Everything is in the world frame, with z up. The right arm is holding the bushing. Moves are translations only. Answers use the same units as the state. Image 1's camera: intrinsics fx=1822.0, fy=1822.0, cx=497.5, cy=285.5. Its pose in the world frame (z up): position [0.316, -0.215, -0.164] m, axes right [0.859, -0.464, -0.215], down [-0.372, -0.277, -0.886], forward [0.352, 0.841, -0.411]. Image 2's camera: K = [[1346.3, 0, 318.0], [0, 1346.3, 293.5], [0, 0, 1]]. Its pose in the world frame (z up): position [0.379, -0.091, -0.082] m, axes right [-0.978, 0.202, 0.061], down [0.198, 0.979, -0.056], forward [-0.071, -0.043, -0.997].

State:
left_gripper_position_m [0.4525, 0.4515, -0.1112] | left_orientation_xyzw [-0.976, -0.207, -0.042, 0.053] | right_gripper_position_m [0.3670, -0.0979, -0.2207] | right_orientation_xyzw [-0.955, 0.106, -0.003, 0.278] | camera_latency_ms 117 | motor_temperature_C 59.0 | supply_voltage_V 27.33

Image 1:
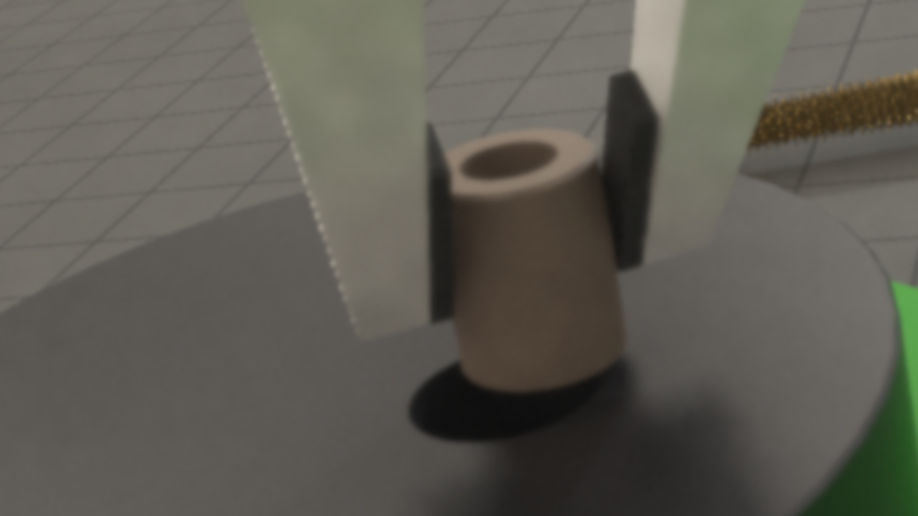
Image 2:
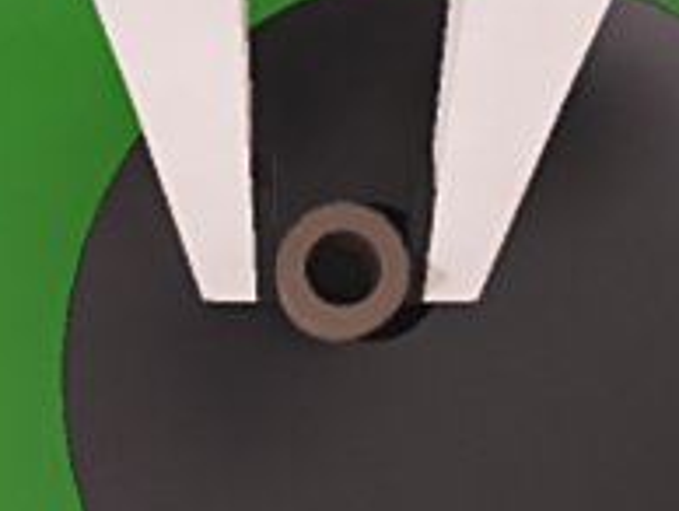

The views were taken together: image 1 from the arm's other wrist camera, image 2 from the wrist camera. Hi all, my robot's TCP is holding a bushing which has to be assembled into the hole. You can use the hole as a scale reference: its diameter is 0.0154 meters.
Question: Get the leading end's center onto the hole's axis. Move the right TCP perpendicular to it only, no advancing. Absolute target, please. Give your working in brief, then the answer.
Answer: Now at [0.3670, -0.0979, -0.2207]
Move by [-0.0041, -0.0002, 0.0000]
x: 0.3670 - 0.0041 = 0.3629
y: -0.0979 - 0.0002 = -0.0981
z: -0.2207 + 0.0000 = -0.2207
Final answer: [0.3629, -0.0981, -0.2207]
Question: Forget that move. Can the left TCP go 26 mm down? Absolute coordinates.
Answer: [0.4525, 0.4515, -0.1372]
